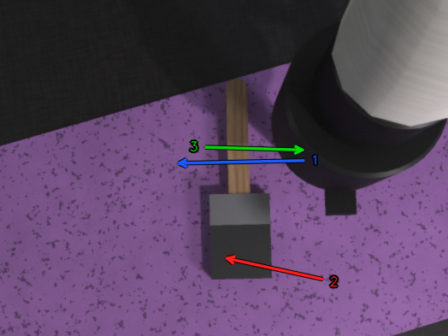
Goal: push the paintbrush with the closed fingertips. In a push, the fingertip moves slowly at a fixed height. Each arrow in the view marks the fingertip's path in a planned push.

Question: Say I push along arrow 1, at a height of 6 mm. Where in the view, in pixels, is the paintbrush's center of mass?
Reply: [239, 199]

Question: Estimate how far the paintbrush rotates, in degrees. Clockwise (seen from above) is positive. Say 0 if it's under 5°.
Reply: -43
